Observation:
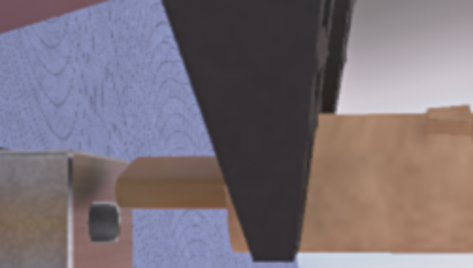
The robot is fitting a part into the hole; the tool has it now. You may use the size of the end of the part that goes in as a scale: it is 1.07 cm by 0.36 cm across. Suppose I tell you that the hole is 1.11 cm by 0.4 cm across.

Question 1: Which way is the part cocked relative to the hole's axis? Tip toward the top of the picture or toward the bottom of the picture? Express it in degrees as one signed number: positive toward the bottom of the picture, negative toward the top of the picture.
0
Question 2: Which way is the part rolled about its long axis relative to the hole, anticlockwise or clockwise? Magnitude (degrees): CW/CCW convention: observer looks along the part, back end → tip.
anticlockwise, 19°
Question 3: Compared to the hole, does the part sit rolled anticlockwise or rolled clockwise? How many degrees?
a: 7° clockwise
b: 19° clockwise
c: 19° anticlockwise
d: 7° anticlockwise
c
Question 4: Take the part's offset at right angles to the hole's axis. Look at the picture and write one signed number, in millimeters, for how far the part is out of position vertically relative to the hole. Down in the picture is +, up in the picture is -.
-4.3 mm
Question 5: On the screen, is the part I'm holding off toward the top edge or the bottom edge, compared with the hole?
top
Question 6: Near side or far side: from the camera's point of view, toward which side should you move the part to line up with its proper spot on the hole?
Near side
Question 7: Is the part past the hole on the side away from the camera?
Yes
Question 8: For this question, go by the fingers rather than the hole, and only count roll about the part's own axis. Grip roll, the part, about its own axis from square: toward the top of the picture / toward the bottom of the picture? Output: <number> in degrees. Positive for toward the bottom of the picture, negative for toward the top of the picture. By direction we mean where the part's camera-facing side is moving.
0
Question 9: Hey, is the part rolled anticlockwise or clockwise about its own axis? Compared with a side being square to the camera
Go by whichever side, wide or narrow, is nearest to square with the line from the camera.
anticlockwise
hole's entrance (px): [105, 222]
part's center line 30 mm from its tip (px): [409, 180]
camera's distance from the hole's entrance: 11.9 cm
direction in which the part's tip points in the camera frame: [-0.98, 0.00, 0.18]
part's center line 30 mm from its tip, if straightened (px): [409, 180]
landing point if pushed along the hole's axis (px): [110, 182]
